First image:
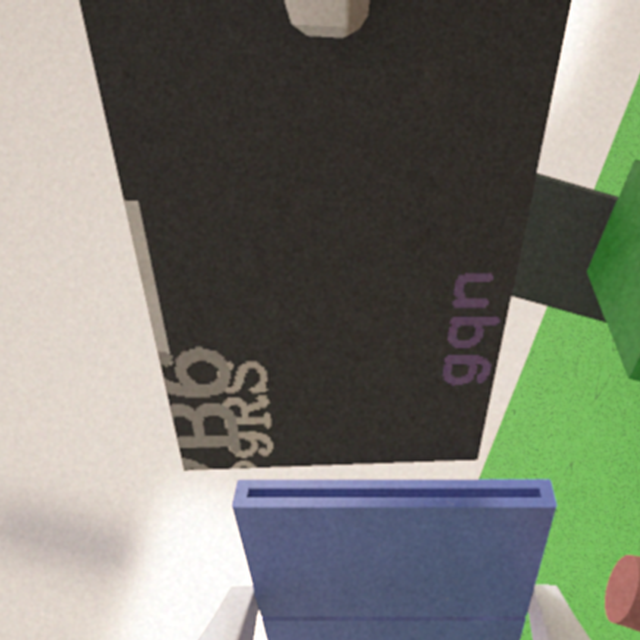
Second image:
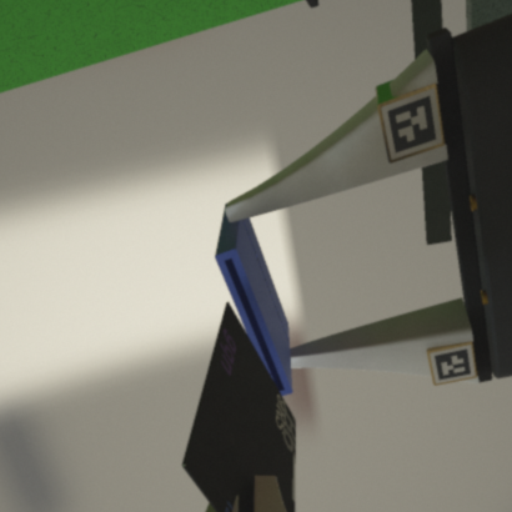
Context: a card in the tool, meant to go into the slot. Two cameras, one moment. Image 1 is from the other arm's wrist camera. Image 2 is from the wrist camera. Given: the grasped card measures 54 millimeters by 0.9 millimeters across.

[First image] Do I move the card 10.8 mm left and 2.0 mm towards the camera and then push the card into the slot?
No. That move goes the wrong way. Swing the card's tail end 4° left, pivoting on its leading end. Turn it 7° clockwise, as seen from its tail end. Shift the card 10.8 mm right and 2.0 mm towards the camera. Then push it straight in.
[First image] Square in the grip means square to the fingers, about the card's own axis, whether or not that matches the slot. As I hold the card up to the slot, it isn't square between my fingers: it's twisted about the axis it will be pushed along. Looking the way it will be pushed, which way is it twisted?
Counterclockwise
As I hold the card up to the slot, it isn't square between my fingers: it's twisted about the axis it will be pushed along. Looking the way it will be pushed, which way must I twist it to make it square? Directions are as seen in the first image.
Clockwise
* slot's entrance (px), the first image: (394, 492)
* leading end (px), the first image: (335, 464)
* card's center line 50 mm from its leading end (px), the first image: (334, 166)
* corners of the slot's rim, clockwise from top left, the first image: (248, 488), (539, 488), (541, 497), (246, 497)
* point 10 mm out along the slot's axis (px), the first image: (394, 452)
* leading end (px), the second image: (263, 364)
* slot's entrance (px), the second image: (256, 330)
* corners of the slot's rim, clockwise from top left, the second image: (224, 260), (231, 258), (284, 389), (278, 391)
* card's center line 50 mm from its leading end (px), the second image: (253, 450)
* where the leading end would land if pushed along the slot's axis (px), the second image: (263, 356)
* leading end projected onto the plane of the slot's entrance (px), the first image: (337, 487)
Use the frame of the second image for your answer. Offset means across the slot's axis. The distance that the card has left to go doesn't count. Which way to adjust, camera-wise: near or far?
Near.
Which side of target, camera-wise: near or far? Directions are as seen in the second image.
Far.
